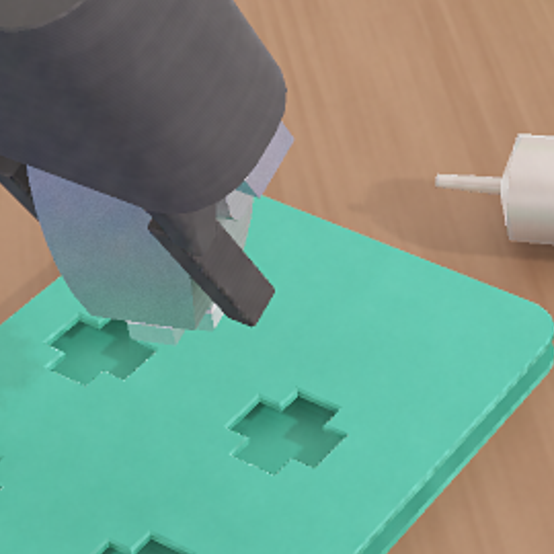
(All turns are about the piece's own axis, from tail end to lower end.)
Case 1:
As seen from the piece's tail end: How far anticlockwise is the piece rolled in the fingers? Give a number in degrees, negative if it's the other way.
+17.0

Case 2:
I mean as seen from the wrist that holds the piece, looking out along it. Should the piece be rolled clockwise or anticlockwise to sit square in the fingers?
clockwise

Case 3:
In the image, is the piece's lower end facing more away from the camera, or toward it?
away

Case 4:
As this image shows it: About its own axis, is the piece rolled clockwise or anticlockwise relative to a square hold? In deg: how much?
17.0° anticlockwise
